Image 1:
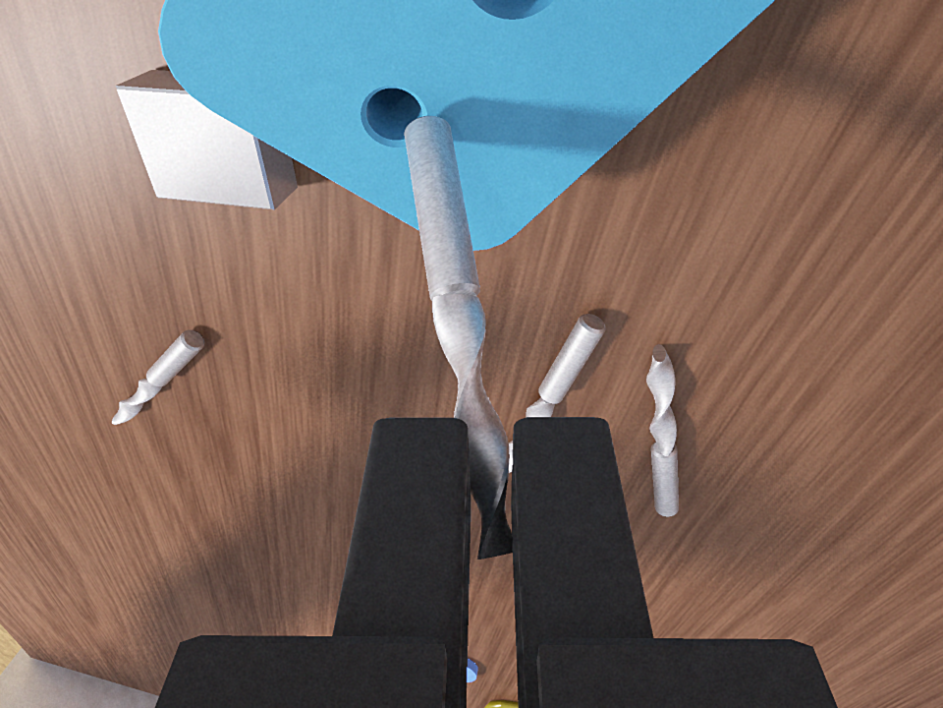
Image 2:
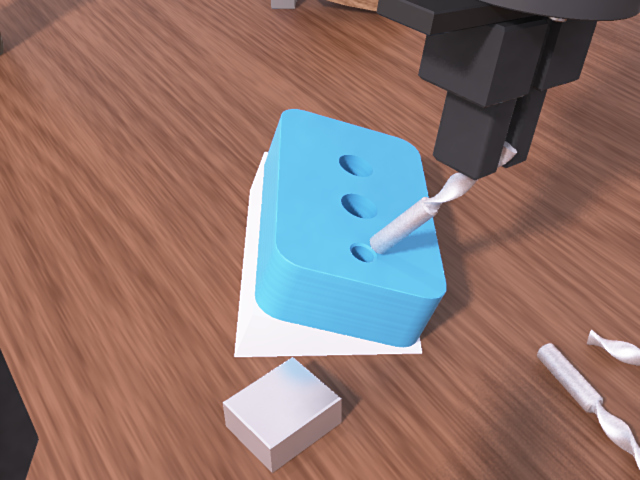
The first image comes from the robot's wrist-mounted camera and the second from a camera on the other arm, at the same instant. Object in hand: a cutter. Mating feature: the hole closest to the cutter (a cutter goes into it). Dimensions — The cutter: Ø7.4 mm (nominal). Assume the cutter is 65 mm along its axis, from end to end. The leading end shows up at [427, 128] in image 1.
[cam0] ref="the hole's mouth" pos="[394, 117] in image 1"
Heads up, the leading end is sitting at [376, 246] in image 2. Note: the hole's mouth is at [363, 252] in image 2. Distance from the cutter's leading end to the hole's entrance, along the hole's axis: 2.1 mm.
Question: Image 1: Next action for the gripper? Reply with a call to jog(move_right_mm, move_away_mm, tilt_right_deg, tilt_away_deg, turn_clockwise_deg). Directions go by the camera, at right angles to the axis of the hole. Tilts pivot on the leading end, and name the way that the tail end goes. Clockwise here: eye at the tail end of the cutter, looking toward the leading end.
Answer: jog(-5.2, -0.1, -9, -20, 0)

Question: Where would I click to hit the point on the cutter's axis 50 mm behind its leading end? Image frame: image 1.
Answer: [480, 440]

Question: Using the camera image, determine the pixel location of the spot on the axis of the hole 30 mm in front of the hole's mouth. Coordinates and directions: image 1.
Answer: [387, 247]

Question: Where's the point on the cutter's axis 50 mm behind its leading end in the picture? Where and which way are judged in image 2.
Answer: [474, 172]

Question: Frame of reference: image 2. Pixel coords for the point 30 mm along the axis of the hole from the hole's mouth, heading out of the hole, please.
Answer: [394, 188]

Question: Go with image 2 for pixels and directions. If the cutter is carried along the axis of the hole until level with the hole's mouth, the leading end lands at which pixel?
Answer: [374, 250]

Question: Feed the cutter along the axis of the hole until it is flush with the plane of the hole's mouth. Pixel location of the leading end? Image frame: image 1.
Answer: [426, 120]
